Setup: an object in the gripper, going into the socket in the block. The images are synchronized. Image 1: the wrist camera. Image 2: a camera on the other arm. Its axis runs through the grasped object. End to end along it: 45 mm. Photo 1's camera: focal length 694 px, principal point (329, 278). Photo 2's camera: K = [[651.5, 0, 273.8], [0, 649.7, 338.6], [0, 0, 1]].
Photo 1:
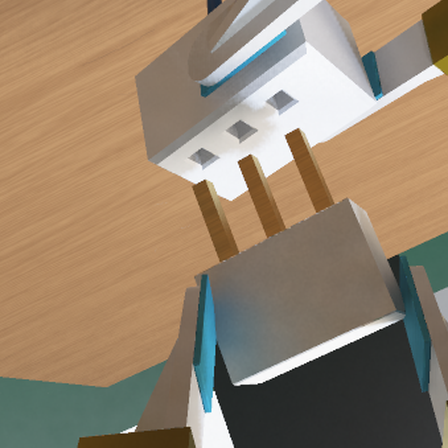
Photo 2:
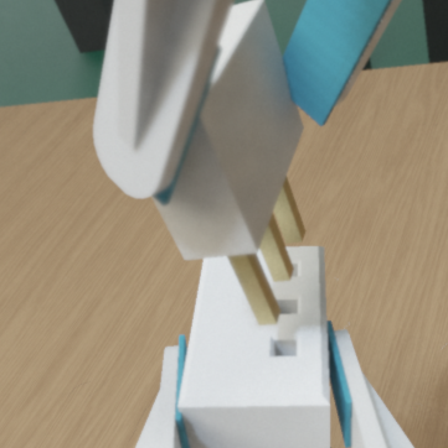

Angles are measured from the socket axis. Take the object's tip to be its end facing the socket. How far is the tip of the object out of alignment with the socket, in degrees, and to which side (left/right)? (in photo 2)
14 degrees, right
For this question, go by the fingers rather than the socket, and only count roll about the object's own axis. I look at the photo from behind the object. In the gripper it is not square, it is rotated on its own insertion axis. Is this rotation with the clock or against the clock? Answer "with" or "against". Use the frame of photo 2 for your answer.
against
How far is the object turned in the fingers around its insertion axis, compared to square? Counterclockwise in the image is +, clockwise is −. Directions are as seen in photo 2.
21°
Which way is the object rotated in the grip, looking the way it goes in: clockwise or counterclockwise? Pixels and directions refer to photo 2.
counterclockwise
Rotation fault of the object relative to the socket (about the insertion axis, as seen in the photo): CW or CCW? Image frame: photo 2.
CW
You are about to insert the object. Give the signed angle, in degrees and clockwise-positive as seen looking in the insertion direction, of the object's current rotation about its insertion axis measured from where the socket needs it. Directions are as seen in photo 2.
+12°
